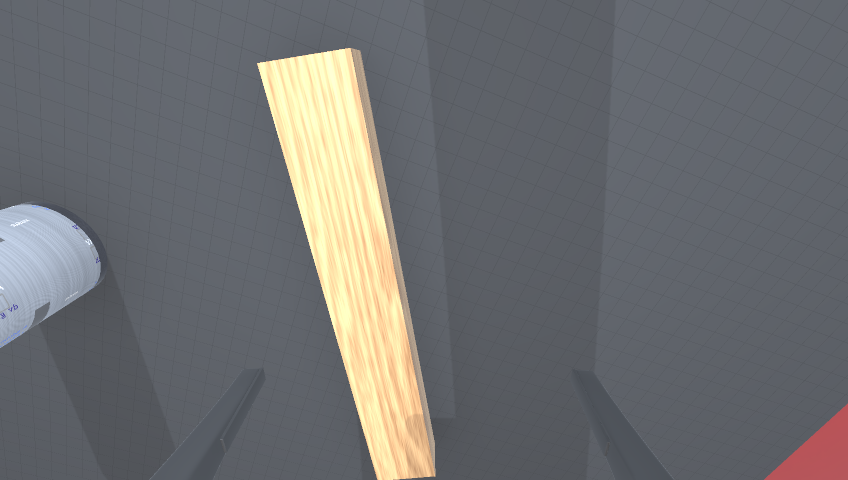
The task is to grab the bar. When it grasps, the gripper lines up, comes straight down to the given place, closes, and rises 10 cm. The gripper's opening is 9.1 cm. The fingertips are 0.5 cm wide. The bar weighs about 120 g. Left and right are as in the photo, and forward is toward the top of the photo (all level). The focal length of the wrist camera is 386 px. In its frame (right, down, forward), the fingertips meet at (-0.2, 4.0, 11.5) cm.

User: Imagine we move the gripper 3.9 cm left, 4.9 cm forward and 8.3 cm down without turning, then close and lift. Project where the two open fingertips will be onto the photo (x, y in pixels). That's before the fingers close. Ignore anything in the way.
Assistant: (233, 153) and (436, 152)

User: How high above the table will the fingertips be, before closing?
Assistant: 1.1 cm

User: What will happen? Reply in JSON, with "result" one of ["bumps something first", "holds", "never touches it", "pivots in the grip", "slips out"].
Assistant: {"result": "holds"}

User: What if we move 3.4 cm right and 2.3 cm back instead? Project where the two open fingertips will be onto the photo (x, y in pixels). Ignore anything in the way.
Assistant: (380, 430) and (666, 432)

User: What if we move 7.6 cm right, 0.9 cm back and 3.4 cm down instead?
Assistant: (498, 330) and (737, 331)

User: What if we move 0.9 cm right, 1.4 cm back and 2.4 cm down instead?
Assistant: (321, 357) and (569, 358)

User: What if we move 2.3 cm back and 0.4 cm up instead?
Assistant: (271, 438) and (564, 440)

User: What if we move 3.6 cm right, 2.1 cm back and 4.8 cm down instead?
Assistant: (399, 331) and (611, 332)
